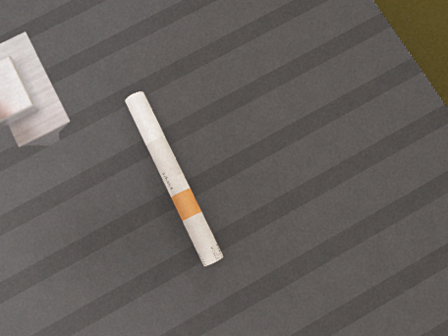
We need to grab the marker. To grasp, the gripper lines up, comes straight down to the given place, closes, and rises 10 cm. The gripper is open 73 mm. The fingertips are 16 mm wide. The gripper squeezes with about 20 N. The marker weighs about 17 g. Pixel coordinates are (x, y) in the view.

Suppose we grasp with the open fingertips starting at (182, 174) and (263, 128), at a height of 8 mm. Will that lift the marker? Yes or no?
No
